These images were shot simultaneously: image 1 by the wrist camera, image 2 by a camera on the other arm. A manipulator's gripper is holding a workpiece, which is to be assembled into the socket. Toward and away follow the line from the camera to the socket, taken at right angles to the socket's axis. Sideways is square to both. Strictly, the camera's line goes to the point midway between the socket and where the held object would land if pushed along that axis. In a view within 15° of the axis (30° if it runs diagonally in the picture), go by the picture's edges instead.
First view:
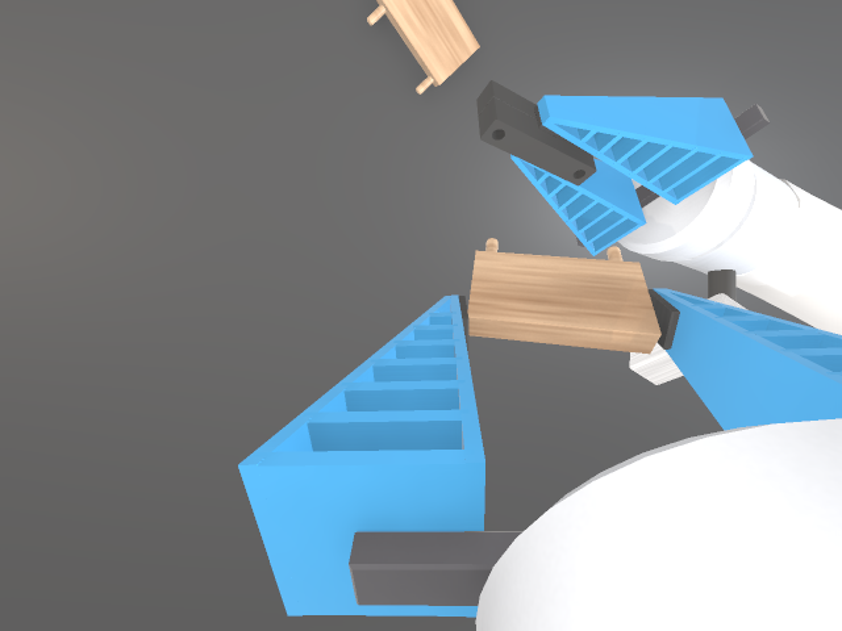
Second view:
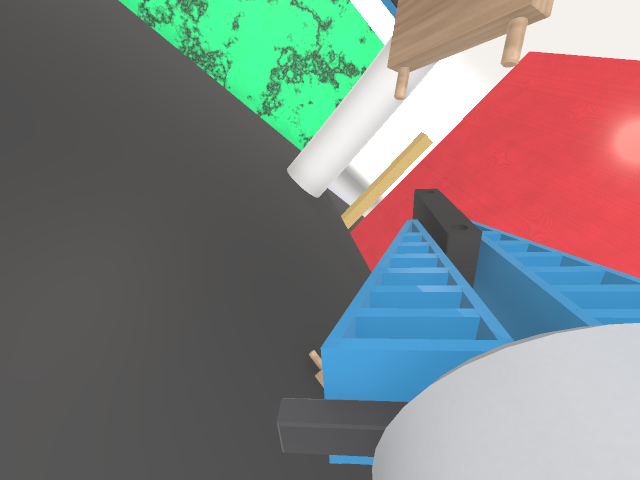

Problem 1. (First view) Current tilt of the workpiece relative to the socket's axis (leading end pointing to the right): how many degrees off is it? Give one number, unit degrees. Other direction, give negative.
3.0
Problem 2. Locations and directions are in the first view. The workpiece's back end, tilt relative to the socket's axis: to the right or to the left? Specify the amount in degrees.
3.0° left
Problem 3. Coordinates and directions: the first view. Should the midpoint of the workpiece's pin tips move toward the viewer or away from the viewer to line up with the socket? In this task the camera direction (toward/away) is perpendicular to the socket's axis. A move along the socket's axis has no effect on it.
toward
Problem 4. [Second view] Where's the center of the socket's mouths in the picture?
x=441, y=206
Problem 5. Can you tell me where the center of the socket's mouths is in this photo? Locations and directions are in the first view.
x=541, y=155
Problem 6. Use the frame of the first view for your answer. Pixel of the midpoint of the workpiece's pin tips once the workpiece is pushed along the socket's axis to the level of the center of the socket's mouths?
x=536, y=162
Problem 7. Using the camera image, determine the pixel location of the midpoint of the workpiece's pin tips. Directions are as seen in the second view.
x=444, y=84
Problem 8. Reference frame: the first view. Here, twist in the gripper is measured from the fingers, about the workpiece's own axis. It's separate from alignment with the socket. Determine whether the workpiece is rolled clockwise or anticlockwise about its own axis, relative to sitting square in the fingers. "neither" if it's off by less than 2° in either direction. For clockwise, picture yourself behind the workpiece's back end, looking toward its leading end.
neither
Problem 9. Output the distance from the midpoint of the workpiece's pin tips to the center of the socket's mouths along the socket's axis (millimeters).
45
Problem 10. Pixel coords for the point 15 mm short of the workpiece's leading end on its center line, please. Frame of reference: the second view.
x=453, y=39
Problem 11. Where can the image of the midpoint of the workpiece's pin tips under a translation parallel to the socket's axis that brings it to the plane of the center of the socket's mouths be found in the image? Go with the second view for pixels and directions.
x=432, y=207
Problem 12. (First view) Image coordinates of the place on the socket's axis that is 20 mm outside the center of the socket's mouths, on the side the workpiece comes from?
x=547, y=190
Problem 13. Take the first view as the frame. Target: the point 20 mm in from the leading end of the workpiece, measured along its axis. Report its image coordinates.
x=553, y=279
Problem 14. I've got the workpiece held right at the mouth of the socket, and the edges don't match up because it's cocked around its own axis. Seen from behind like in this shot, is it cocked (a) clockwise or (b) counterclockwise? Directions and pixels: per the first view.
b
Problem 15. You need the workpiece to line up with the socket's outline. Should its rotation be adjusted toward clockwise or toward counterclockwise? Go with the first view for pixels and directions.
It should be adjusted toward clockwise.
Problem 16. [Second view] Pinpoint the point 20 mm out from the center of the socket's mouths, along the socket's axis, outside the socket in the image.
x=446, y=156
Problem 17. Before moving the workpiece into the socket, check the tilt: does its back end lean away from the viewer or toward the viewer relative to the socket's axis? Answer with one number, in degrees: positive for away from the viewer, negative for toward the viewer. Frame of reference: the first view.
-20.0
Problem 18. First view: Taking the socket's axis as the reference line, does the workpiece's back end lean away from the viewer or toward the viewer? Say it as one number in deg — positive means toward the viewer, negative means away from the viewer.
20.0
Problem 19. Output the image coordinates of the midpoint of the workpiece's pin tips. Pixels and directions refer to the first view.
x=551, y=246
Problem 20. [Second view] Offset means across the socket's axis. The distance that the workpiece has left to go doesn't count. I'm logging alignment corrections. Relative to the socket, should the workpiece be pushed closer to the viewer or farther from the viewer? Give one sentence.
It should be pushed farther from the viewer.
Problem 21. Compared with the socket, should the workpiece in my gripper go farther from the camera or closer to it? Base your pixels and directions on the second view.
It should go farther from the camera.
